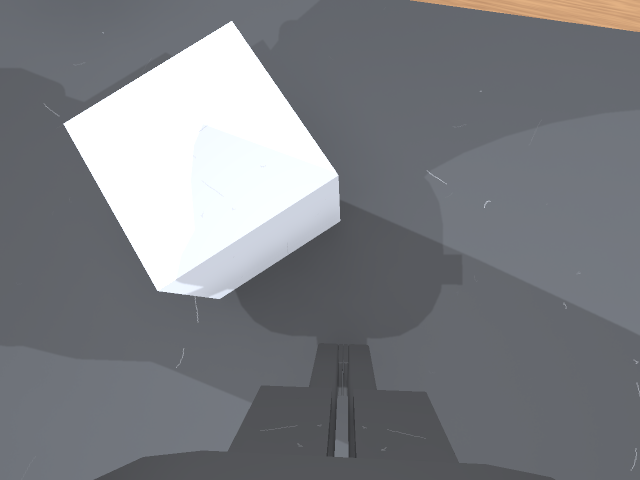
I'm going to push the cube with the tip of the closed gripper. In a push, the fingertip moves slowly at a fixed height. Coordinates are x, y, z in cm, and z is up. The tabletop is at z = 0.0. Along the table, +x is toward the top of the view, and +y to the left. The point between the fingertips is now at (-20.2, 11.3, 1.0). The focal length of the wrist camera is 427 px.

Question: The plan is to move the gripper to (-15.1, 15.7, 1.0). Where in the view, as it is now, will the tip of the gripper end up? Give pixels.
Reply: (232, 228)

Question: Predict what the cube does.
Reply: It slides, and turns clockwise by about 25° (seen from above).
